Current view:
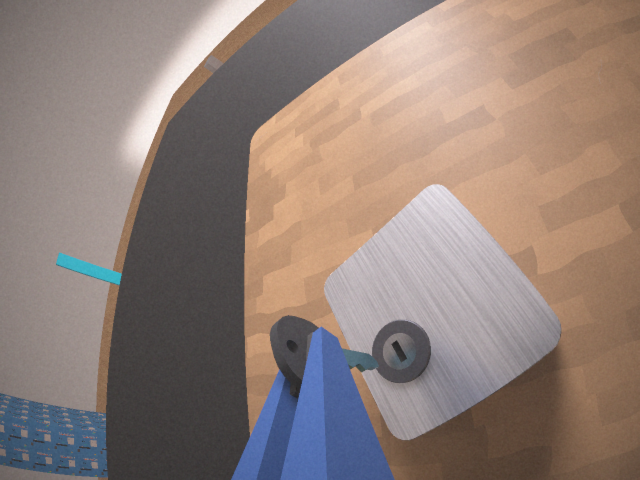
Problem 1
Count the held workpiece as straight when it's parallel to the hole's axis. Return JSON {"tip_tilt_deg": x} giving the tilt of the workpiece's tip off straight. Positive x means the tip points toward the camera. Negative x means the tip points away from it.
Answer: {"tip_tilt_deg": 2.3}
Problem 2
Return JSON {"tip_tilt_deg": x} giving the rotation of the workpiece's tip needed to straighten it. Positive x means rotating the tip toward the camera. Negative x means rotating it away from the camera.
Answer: {"tip_tilt_deg": -2.3}
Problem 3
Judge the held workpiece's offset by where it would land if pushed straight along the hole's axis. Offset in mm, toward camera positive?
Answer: -5.8 mm
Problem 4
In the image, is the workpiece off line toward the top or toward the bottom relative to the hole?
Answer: Toward the bottom
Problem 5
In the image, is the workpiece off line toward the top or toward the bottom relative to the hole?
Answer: Toward the bottom
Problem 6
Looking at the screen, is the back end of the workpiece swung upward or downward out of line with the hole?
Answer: upward
